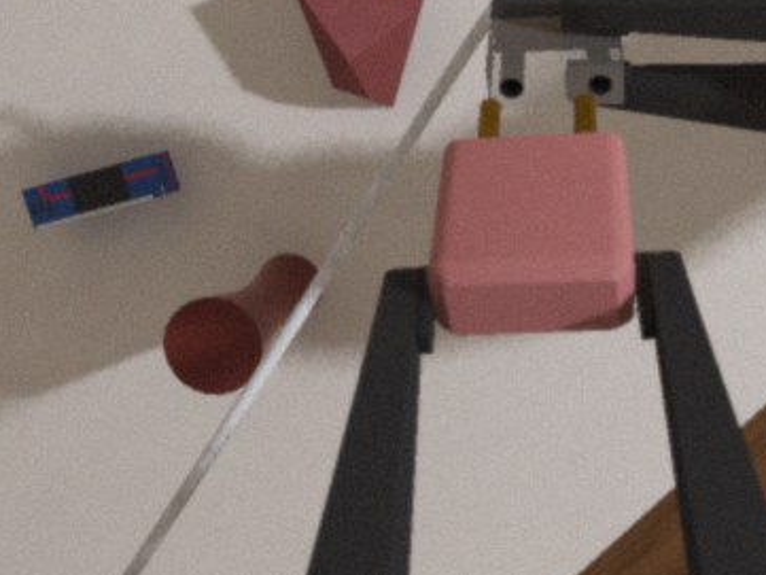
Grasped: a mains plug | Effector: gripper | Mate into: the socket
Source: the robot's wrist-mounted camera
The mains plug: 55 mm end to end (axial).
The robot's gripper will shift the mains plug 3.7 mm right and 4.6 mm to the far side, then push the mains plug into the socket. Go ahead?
Yes. It's already straight, so go ahead.
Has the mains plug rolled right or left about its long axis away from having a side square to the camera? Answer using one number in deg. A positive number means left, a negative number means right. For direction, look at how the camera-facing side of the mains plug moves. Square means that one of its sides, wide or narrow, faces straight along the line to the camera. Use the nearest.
+5
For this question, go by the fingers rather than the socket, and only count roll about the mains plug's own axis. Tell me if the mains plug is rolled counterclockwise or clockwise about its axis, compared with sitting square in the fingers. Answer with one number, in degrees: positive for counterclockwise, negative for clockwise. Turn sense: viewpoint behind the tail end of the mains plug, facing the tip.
+1
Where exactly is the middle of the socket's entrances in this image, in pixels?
(555, 86)
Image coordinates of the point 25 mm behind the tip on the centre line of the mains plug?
(535, 185)
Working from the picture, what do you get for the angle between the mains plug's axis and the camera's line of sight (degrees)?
37
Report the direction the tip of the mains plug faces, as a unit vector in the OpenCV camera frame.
[0.01, -0.67, 0.75]
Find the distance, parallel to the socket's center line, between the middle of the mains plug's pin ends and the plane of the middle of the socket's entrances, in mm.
11.7 mm
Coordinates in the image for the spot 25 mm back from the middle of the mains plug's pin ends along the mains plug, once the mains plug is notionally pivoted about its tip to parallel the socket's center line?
(535, 185)
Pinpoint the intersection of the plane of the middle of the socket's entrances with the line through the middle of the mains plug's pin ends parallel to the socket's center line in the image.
(538, 69)
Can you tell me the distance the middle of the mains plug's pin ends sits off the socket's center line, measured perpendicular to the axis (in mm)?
5.9
